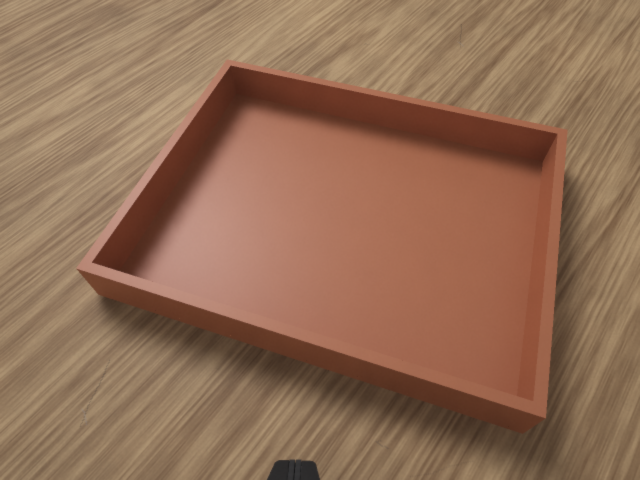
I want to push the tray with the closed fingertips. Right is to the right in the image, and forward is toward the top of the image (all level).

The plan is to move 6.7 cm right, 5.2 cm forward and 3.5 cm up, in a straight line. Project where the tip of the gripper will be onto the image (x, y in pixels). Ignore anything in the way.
(518, 258)

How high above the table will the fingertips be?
4.8 cm

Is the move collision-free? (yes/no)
yes
